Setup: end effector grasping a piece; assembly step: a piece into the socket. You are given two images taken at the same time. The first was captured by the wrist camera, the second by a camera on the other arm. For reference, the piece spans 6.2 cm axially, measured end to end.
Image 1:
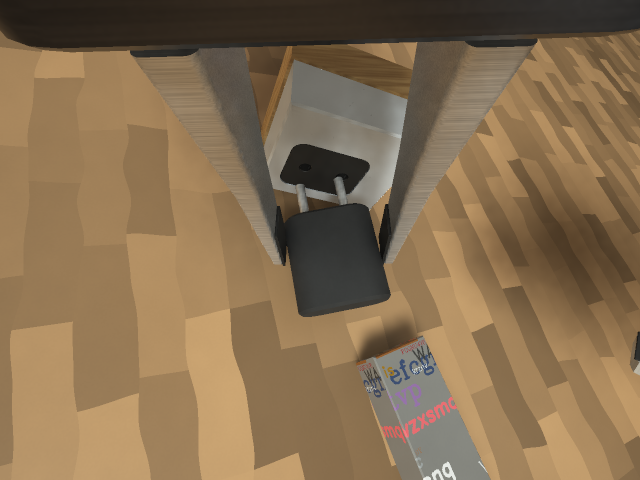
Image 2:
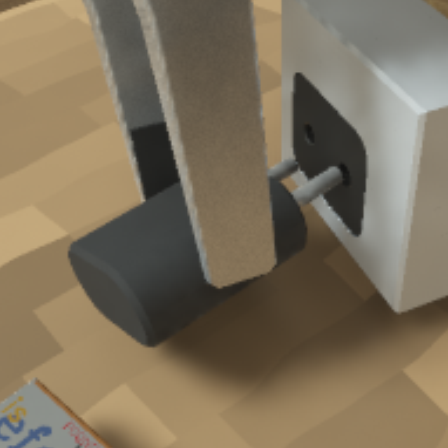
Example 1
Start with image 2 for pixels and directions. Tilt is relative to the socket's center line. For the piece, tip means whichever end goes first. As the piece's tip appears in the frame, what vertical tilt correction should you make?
Tip tilted down

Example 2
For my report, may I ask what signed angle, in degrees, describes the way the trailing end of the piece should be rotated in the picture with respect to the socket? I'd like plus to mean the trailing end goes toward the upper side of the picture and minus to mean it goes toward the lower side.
+13°

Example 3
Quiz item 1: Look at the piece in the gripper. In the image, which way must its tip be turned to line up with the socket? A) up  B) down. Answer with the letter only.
B

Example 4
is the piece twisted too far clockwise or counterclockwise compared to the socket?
counterclockwise

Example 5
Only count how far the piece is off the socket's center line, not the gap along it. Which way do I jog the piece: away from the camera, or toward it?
toward

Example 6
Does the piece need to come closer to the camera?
Yes.

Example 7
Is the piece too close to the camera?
No.

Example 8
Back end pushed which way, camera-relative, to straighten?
Away from the camera.

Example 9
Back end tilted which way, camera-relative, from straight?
Toward the camera.

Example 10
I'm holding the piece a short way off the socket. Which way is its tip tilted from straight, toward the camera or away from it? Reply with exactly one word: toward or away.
away

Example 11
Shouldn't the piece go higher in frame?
Yes

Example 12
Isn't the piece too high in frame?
No

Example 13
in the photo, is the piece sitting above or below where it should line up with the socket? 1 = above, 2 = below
2
